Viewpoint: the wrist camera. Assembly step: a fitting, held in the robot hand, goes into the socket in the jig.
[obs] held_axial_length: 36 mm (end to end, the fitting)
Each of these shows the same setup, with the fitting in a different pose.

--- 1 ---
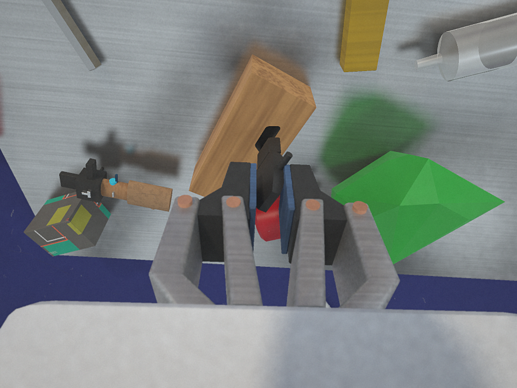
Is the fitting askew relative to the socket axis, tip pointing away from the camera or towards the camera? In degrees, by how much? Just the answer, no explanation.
0°
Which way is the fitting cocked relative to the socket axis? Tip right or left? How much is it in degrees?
0°
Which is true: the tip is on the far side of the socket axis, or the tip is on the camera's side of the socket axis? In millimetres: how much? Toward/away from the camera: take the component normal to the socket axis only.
0.6 mm to the camera's side
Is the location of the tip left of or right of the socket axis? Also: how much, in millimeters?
0.2 mm right

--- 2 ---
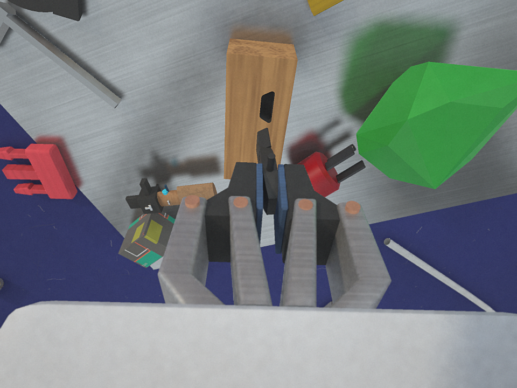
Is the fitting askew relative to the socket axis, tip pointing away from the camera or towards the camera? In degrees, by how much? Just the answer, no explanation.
11° towards
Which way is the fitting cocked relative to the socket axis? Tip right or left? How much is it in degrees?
5° left
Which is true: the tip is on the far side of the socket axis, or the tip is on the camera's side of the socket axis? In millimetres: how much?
1.3 mm to the far side
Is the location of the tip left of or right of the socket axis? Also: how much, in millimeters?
2.8 mm left

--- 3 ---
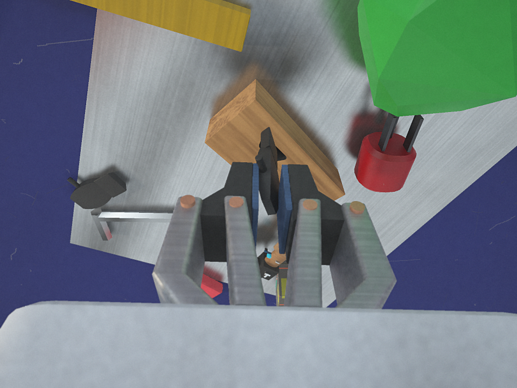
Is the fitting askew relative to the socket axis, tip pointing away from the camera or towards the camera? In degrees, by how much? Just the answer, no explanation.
12° towards
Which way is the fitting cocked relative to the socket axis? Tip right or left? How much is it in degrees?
2° right
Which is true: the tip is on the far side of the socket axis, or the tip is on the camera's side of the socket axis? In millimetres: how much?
11.5 mm to the camera's side
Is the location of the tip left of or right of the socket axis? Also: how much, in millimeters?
1.1 mm left

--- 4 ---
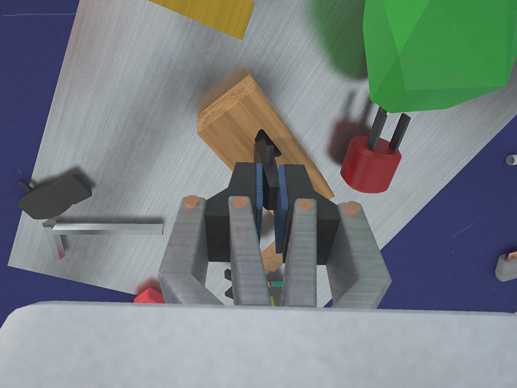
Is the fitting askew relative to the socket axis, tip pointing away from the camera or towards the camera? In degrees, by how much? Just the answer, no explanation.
0°
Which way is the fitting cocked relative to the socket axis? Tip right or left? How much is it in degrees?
0°
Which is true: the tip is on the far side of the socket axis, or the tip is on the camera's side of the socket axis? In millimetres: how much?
0.6 mm to the far side
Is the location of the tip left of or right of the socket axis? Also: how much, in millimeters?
4.9 mm left

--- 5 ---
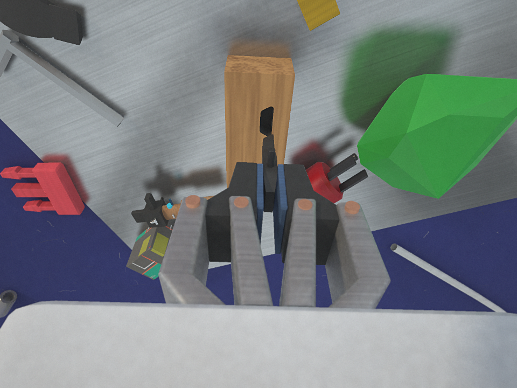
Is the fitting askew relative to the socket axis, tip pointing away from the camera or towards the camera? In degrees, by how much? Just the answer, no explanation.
0°
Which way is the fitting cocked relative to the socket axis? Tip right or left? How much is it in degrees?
0°
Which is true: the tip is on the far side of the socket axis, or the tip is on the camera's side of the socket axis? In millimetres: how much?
0.0 mm
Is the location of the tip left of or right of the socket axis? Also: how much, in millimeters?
0.0 mm
